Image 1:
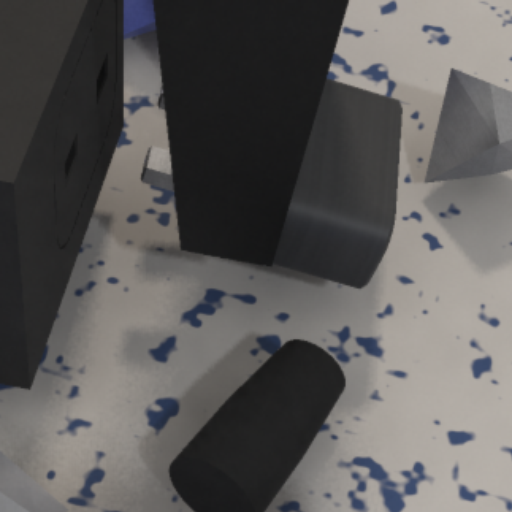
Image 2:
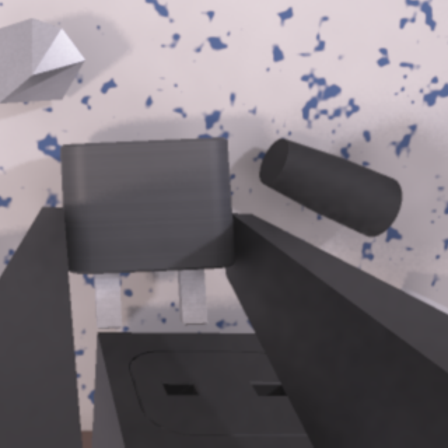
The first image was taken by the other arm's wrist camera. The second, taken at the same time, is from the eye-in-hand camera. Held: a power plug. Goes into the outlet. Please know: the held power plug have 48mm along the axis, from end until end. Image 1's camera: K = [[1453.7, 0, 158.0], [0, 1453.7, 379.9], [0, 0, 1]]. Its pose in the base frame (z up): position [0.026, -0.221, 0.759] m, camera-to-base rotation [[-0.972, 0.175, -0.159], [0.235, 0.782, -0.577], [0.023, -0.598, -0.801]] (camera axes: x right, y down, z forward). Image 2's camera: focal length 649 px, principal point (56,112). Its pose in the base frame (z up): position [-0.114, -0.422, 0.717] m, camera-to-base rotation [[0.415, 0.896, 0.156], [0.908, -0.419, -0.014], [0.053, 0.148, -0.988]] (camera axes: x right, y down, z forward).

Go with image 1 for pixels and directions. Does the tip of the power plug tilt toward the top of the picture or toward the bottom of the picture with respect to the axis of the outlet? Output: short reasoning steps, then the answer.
Tip at (152,125)
30 mm back along its center line: (297,168)
If it were straight, that would be at (303,152)
The difference has a component of 16.9 px toward the bottom of the picture
At about 5.16 px/mm, that's 16.9 / 5.16 = 3.3 mm
Its back end leans asin(3.3 / 30) = 6° that way, so its tip points toward the top of the picture
Answer: up
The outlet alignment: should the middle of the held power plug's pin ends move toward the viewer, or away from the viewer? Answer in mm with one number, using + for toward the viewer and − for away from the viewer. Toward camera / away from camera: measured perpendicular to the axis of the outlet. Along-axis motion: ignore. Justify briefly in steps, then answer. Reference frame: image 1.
Image 1: tip at (152,125), outlet at (87,118)
Image 2: tip at (151,325), outlet at (225,388)
Let g be the gap along the axis, d the offset away from image 1's camera, and s the offset downward in image 1
s ≈ -0.7 mm
In image 1 it looks 13.0 mm out along the axis: 0.98 g + 0.2 d = 13.0
In image 2 it looks -19.7 mm across the axis (right is positive): -0.91 d + 0.41 s = -19.7
Solving: g = 8.9 mm, d = 21.3 mm
Answer: 21.3
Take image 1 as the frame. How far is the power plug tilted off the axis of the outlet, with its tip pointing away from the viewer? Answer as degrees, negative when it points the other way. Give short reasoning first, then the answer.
If it were straight, the power plug would be seen about 81° from end-on
It's seen about 93° from end-on
Its back end leans 93 - 81 = 12° away from the viewer, so its tip points toward the viewer
Answer: -12
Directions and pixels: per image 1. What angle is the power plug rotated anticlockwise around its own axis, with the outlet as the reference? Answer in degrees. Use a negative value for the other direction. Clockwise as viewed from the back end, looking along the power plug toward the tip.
-3
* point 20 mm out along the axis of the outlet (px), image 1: (194,137)
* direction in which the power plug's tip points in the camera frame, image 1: [-0.96, -0.27, -0.10]
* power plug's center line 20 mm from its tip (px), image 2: (147,247)
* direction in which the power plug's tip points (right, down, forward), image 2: [0.04, 1.00, -0.07]
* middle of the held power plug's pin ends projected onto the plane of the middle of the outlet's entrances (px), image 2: (149,357)
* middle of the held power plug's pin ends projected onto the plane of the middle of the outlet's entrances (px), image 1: (108,117)
